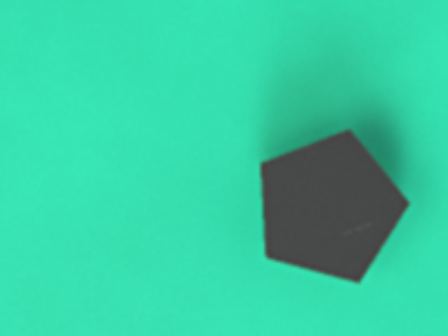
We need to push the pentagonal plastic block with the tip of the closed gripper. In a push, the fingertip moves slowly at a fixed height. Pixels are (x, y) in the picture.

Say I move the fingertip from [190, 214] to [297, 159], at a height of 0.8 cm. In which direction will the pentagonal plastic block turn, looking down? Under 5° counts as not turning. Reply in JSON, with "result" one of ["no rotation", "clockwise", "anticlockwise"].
{"result": "clockwise"}
